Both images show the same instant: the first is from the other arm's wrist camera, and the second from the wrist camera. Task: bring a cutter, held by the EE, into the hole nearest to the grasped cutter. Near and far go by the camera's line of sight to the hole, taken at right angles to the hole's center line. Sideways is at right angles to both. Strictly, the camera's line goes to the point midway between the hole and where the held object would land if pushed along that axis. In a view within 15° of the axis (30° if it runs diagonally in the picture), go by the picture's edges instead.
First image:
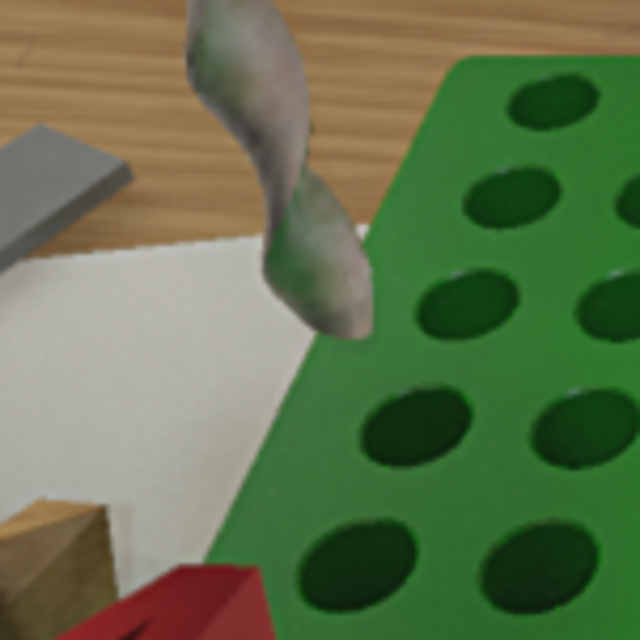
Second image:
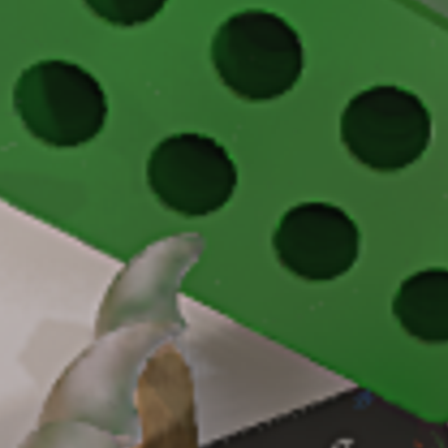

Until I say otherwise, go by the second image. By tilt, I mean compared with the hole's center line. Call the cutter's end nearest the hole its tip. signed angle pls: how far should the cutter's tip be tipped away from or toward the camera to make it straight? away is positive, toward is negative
-2.3°
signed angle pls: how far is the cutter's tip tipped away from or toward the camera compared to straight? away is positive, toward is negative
+2.3°
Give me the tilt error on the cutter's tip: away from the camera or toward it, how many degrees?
Away from the camera, 2.3°
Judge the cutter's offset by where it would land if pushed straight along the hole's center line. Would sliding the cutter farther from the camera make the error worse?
Yes
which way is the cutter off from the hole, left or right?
right
